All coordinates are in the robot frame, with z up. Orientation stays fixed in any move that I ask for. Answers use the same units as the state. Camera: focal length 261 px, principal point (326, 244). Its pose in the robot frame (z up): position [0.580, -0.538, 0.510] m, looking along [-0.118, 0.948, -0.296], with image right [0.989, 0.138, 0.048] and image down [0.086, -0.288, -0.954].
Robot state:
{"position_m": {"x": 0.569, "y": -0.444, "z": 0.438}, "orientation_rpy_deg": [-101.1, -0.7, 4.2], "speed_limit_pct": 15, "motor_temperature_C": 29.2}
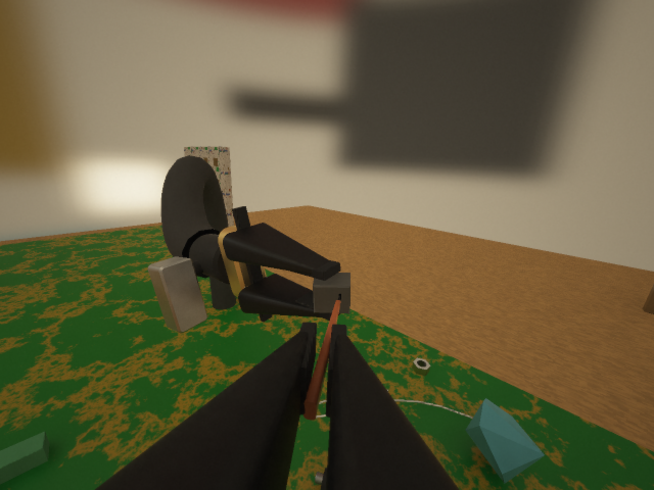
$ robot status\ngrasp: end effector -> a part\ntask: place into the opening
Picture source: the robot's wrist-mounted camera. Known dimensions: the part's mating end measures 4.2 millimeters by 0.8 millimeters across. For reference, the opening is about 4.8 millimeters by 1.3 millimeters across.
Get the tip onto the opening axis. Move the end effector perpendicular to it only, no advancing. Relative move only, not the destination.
{"x": 0.000, "y": 0.000, "z": -0.002}
